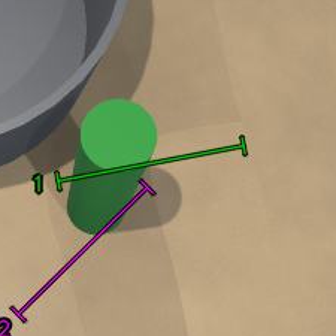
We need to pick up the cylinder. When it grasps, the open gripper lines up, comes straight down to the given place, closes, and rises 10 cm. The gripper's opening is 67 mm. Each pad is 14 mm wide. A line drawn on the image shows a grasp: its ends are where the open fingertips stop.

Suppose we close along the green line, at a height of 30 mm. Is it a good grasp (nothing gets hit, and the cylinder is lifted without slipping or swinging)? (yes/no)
yes
